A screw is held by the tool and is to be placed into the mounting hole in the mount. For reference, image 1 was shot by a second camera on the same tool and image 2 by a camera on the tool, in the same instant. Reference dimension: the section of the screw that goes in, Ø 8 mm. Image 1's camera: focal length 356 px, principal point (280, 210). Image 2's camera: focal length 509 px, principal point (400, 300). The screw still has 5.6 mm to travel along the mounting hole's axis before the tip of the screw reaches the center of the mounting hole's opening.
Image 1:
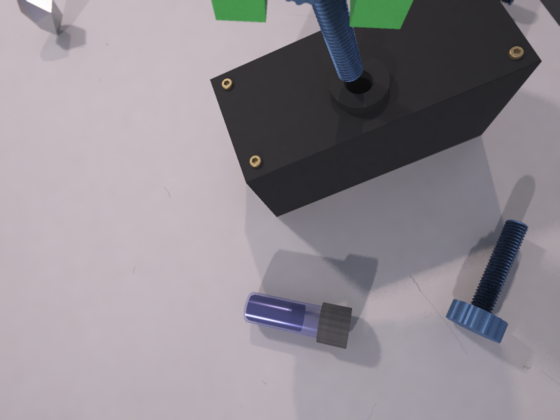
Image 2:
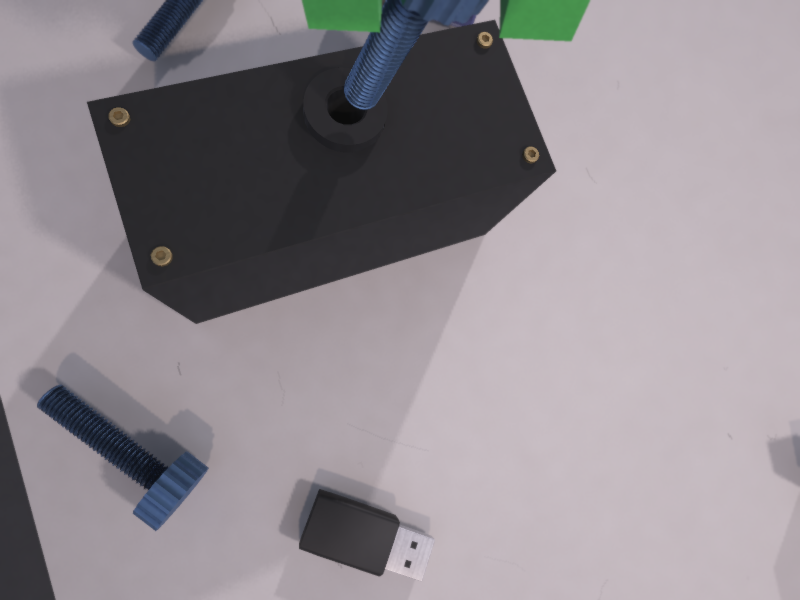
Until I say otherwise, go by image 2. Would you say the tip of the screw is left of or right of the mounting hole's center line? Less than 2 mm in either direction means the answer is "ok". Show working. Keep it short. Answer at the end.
Bottom at (360, 93), mounting hole at (346, 105)
Gap along the axis ≈ 5.6 mm
Pushed straight in, it lands at (358, 107)
Its miss has a component of 12.2 px right
Scale that way ≈ 4.49 px/mm
Offset = 12.2 / 4.49 = 2.7 mm
=> right
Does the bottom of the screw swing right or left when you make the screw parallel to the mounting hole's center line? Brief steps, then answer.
Bottom at (360, 93)
20 mm back along its center line: (393, 35)
If it were straight, that would be at (372, 28)
The difference has a component of 21.6 px right
At about 5.65 px/mm, that's 21.6 / 5.65 = 3.8 mm
Its top leans asin(3.8 / 20) = 11° that way, so its bottom points left
=> right
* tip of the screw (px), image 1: (350, 71)
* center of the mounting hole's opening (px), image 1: (359, 81)
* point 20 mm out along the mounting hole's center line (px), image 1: (361, 37)
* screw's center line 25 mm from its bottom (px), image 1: (331, 9)
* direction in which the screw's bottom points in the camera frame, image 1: [0.37, 0.25, 0.90]
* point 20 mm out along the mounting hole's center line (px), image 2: (354, 47)
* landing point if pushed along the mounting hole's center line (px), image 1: (350, 81)
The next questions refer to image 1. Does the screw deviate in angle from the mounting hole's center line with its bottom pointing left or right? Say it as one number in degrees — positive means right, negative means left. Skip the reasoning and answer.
11
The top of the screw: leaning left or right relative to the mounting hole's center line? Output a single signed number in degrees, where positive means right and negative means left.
-11
